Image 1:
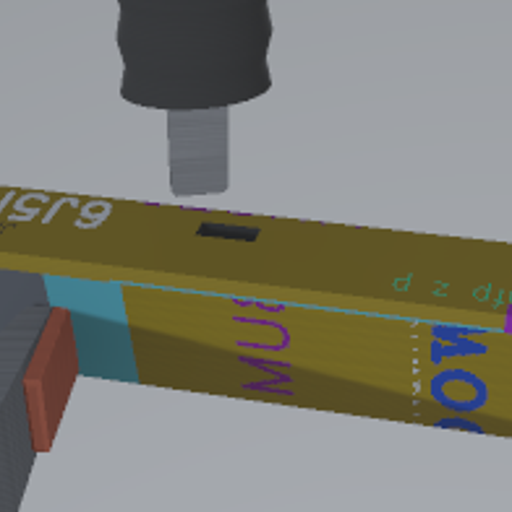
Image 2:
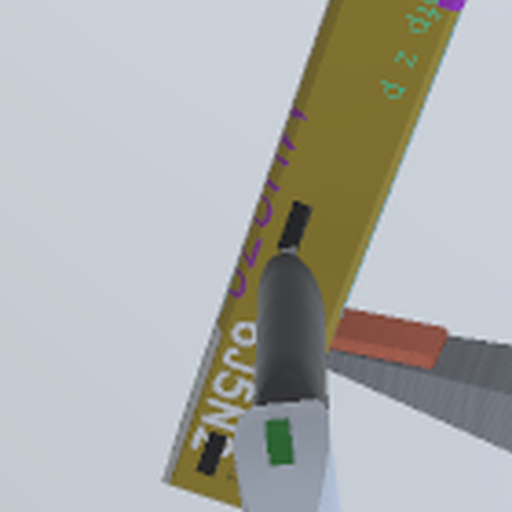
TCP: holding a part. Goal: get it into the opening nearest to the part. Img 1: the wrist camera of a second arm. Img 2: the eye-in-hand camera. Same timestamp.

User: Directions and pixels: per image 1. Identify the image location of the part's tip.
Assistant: (199, 190)
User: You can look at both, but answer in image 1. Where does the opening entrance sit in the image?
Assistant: (228, 231)
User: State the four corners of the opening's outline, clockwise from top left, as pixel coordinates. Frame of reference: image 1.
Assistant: (202, 221), (261, 228), (254, 242), (194, 235)
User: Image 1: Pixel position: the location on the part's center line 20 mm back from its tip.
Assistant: (195, 51)
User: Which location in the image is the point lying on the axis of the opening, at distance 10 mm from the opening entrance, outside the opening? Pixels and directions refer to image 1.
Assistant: (219, 163)
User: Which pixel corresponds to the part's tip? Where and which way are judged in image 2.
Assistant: (291, 269)
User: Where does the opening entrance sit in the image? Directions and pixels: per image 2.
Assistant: (294, 228)
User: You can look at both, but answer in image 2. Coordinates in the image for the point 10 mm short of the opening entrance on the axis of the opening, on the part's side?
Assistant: (286, 262)
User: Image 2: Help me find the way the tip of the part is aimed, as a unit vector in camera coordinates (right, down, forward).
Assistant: [0.00, -0.43, 0.90]
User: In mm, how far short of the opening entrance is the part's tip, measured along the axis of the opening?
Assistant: 6.6 mm
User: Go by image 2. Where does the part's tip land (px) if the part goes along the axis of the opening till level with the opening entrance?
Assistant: (297, 246)
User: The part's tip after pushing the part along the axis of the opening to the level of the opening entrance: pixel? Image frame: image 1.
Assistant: (205, 235)
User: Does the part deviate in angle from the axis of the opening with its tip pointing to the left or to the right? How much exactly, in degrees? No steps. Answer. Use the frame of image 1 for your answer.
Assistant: Left, 4.8 degrees
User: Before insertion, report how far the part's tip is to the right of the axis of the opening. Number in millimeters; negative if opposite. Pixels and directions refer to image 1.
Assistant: -2.7
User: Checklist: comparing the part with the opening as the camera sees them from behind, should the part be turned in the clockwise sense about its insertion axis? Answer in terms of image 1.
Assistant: Yes
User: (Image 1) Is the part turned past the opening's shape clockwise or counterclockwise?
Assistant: counterclockwise
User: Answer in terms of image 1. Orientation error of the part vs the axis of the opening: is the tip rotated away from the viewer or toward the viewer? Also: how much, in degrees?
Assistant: Away, 6.8 degrees
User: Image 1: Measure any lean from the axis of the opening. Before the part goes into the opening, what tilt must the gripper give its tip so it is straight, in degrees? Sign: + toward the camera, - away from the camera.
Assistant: +6.8°
